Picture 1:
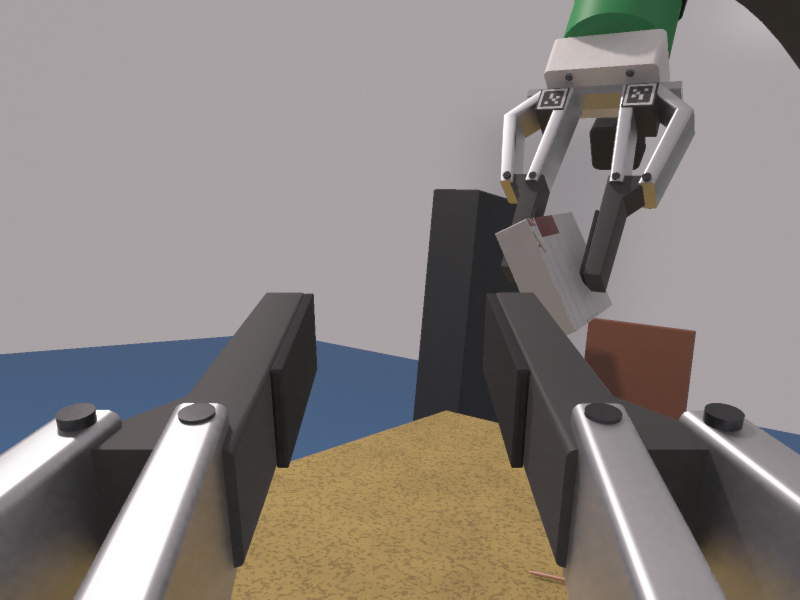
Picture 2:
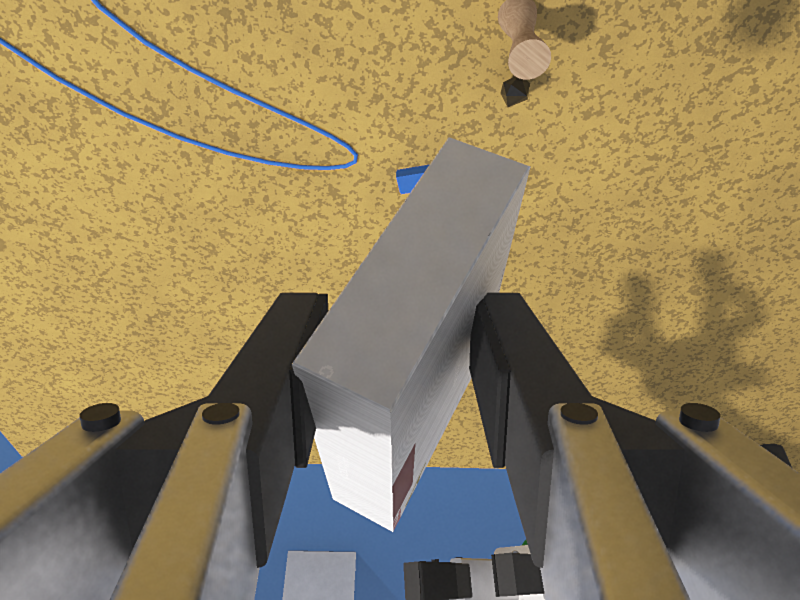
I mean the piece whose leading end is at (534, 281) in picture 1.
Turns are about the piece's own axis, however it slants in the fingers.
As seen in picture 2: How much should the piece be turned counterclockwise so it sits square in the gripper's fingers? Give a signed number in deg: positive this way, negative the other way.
27.6

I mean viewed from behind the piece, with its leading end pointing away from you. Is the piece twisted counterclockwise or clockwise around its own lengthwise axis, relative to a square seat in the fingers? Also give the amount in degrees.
Clockwise, 27.6 degrees
